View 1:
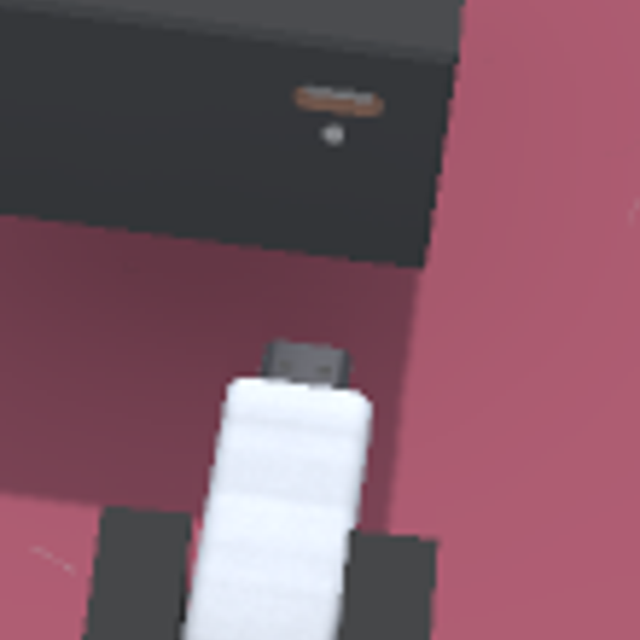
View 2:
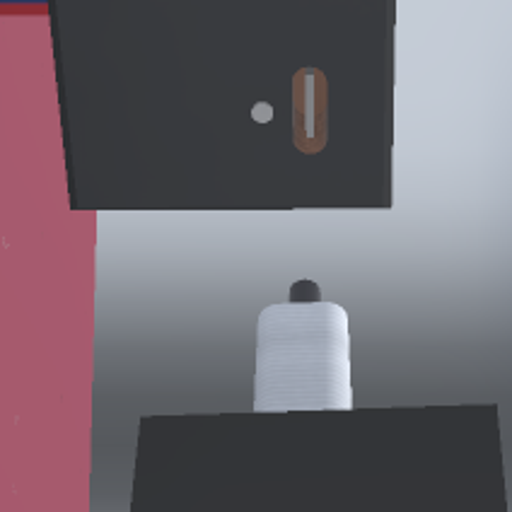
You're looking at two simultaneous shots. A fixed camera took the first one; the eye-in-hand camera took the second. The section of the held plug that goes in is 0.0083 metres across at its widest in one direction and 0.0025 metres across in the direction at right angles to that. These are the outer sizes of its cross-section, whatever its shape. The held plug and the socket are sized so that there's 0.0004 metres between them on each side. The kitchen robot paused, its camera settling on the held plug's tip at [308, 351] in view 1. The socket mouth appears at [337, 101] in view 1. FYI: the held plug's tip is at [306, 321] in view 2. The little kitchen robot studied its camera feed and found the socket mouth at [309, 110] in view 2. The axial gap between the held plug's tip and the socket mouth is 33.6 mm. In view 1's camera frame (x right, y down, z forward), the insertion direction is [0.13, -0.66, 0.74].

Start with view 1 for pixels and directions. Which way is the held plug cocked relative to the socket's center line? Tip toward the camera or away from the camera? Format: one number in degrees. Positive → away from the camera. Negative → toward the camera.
0

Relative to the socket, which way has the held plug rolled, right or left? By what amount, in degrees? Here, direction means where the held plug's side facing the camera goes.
Left, 2°
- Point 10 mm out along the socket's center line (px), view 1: [329, 172]
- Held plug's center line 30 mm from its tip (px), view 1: [267, 600]
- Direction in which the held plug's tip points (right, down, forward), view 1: [0.16, -0.65, 0.74]
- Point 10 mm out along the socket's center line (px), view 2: [308, 167]
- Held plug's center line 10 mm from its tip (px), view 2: [305, 393]
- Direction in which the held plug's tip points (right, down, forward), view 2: [0.00, -0.65, 0.76]
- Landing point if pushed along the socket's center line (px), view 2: [309, 110]
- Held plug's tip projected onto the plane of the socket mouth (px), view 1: [337, 101]

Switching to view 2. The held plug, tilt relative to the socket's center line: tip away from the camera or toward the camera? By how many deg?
Away, 2°

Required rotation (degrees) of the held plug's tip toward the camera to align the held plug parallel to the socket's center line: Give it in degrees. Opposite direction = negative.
2
